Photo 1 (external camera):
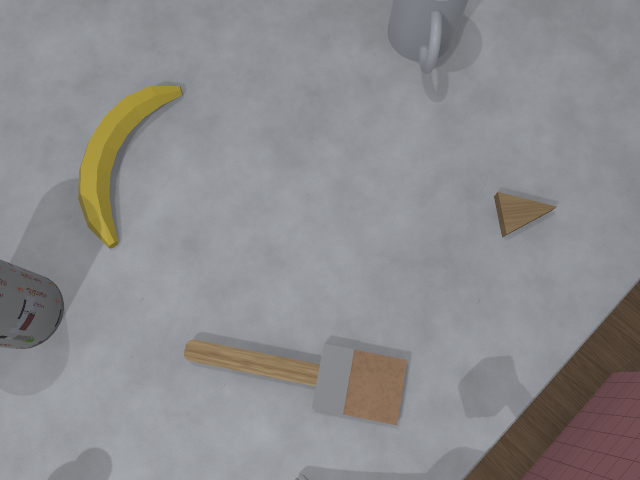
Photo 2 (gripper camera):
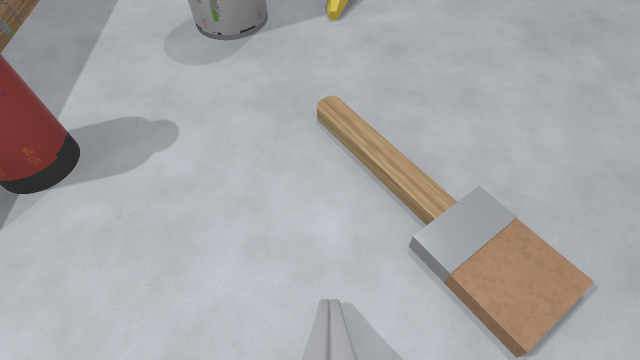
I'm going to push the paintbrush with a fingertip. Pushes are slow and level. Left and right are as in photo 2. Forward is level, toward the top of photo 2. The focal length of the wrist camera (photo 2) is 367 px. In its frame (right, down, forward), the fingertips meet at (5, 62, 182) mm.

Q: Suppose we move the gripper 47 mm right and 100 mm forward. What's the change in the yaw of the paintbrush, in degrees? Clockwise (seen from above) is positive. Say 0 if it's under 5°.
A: 17

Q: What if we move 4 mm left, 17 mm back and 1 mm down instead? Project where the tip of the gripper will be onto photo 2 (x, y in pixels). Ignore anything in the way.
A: (320, 343)
